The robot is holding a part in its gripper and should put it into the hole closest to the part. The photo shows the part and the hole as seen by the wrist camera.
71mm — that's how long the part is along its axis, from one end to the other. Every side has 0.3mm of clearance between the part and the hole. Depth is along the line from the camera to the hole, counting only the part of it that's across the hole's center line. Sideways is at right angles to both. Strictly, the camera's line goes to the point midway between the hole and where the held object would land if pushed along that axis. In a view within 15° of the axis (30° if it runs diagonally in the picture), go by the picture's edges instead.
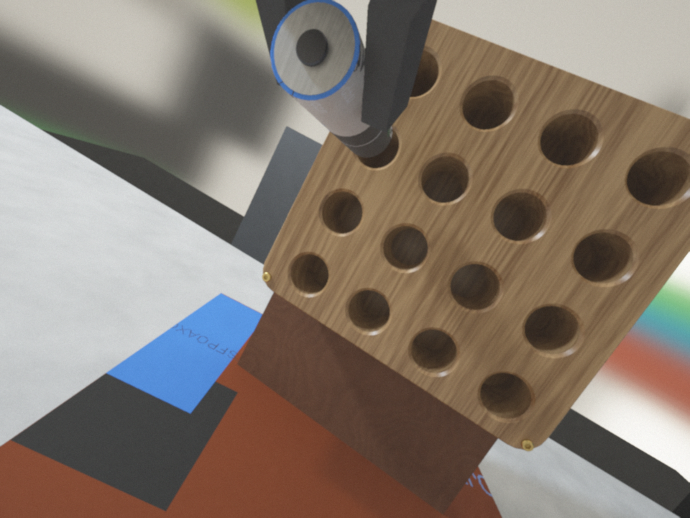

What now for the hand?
Swing the part's rear end 4° away from the camera, pivoting on its leading end. Move the part 0.8 mm towards the camera. Then push it straight in.
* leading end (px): x=368, y=132
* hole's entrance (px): x=376, y=145
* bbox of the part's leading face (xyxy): [344, 107, 392, 157]
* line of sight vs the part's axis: 18°
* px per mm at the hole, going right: 2.1
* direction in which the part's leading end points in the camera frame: [0.25, -0.12, 0.96]
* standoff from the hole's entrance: 17.3 mm
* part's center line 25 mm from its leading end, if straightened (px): x=355, y=109
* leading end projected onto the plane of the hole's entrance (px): x=374, y=144
